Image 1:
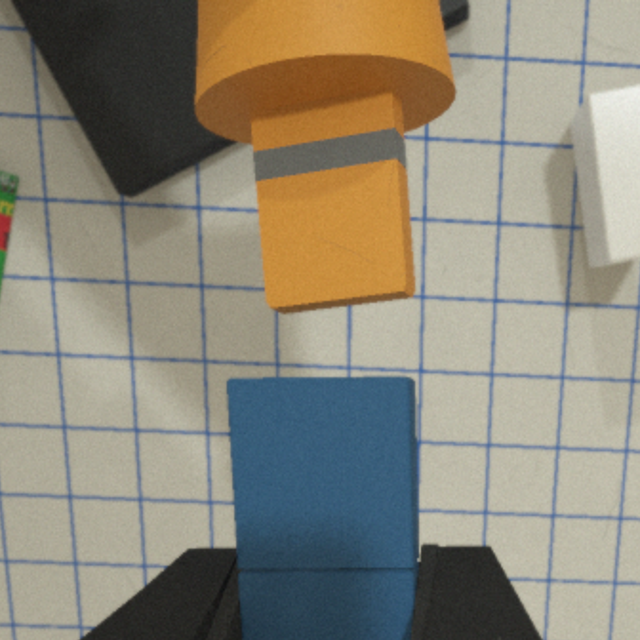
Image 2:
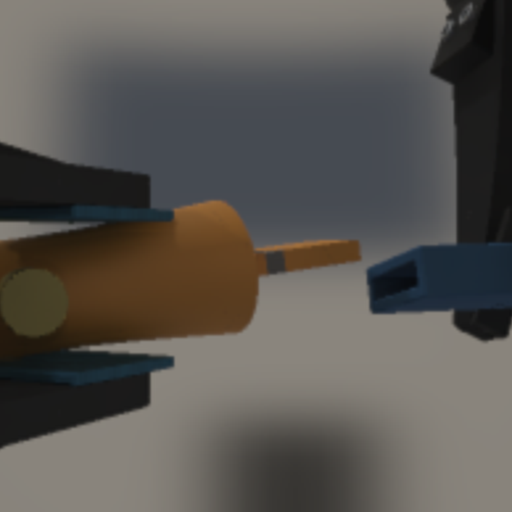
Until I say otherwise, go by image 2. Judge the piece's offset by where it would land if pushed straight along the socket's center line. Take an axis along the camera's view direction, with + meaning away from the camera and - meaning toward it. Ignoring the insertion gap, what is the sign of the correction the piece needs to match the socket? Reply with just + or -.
-

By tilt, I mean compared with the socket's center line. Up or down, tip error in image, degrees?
Up 6°

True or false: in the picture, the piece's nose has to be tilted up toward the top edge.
False

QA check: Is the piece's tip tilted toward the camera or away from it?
The tip is tilted 5° away from the camera.

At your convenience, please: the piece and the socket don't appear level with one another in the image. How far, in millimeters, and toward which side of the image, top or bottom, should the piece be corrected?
Toward the bottom, 5.4 mm

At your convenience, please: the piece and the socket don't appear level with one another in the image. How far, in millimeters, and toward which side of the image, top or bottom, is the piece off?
Toward the top, 5.4 mm

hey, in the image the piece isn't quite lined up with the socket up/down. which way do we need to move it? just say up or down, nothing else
down

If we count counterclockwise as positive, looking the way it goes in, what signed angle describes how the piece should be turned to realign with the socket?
11°

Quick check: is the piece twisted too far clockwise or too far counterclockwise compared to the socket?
clockwise
